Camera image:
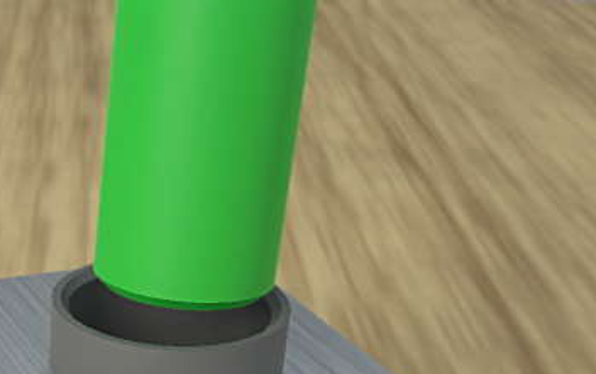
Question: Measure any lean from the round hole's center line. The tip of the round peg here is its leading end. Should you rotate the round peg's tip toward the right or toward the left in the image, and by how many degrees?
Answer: Toward the right, 1.7°
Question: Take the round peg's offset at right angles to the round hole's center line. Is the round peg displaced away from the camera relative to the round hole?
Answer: Yes
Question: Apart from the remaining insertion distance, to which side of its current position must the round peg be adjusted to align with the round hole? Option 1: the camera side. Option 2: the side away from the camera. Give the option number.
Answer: 1
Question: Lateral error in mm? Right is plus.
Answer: 1.8 mm
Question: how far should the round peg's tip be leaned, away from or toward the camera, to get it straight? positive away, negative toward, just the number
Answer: +5.0°
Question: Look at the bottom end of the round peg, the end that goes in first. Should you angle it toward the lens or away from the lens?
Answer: away
